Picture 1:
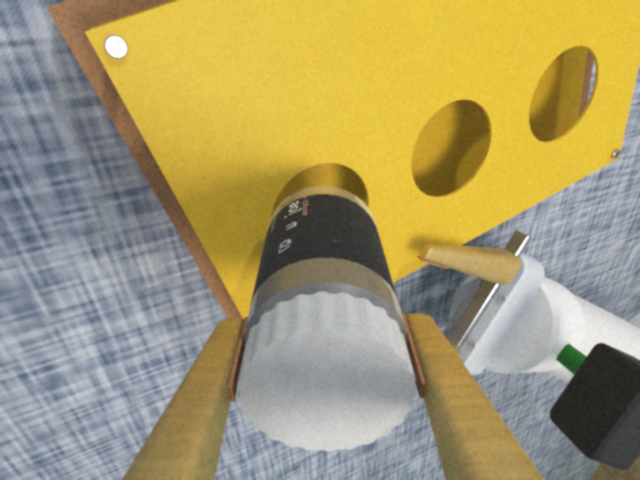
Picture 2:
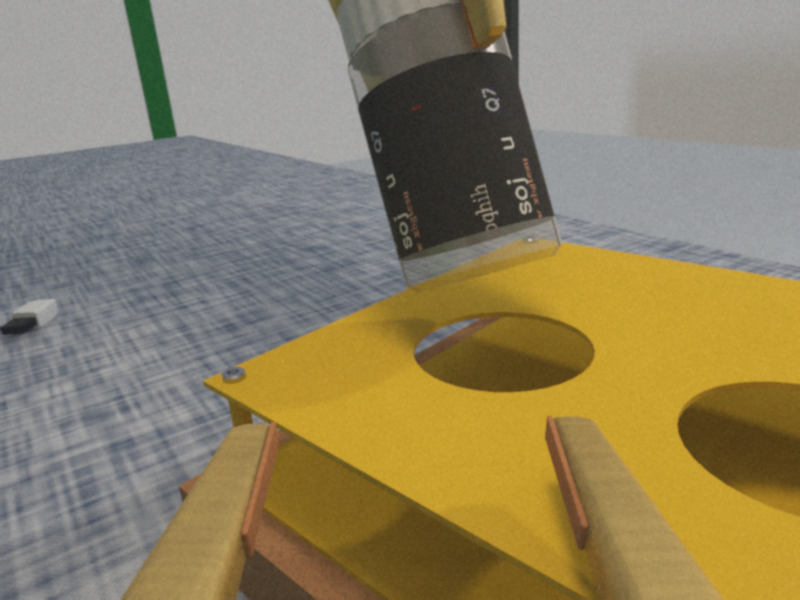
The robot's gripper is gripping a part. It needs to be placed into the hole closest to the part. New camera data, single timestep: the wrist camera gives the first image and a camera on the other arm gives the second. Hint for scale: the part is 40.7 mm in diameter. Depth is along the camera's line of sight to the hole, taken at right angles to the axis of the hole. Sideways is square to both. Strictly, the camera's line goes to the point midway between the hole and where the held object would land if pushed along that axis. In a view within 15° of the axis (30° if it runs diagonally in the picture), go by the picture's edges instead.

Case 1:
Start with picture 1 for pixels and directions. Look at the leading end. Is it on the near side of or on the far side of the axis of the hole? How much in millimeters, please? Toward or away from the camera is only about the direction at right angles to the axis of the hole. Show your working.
Picture 1: leading end at (322, 234), hole at (322, 215)
Picture 2: leading end at (485, 274), hole at (501, 347)
Let g be the gap along the axis, d the offset away from picture 1's camera, and s the offset to the right in picture 1
s ≈ -5.4 mm
In picture 1 it looks 5.1 mm out along the axis: 0.59 g + 0.81 d + 0.02 s = 5.1
In picture 2 it looks 18.5 mm out along the axis: 0.9 g - 0.43 d - 0.1 s = 18.5
Solving: g = 17.1 mm, d = -6.0 mm
Answer: Near side, 6.0 mm

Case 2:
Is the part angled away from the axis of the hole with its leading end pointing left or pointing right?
Right

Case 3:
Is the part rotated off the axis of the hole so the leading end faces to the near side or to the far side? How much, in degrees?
Far side, 16°

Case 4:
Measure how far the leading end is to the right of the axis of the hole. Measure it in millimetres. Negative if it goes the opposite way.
-5.4
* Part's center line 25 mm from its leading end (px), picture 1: (323, 271)
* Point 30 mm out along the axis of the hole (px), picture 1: (357, 248)
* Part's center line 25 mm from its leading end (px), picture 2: (459, 180)
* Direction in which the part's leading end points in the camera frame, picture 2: [0.26, 0.97, 0.00]
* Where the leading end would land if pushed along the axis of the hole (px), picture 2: (486, 335)
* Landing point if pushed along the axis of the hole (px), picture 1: (304, 215)
